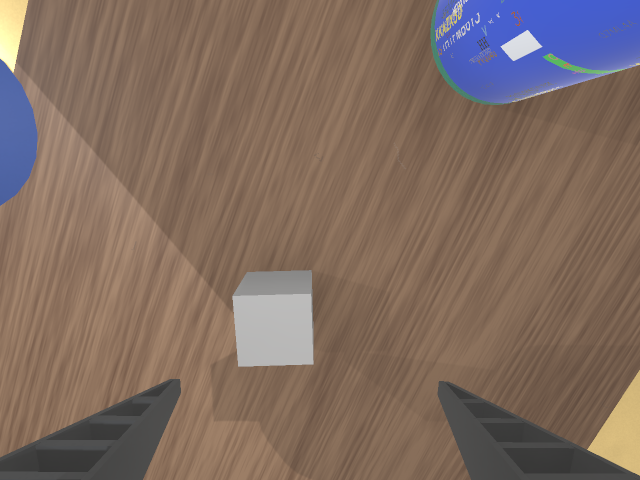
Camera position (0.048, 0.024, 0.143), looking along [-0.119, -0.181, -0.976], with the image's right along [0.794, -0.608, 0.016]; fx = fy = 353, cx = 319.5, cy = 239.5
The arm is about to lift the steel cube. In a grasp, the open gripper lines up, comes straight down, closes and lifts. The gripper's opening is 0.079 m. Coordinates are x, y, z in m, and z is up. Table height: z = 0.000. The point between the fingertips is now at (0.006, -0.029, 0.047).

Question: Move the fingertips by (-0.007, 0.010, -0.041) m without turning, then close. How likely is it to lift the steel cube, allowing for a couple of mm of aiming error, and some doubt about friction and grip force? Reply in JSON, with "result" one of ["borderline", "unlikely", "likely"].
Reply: {"result": "likely"}

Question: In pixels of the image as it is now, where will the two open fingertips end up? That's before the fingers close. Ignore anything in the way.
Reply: (187, 317) and (377, 319)

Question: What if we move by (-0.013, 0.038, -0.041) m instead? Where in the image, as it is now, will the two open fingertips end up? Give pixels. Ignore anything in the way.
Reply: (131, 274) and (326, 277)

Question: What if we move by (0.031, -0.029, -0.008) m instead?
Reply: (319, 380) and (553, 382)

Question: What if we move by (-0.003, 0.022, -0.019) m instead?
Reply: (151, 311) and (378, 314)

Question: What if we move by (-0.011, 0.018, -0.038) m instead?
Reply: (165, 311) and (359, 313)

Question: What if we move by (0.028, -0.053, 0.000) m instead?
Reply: (357, 453) and (598, 454)
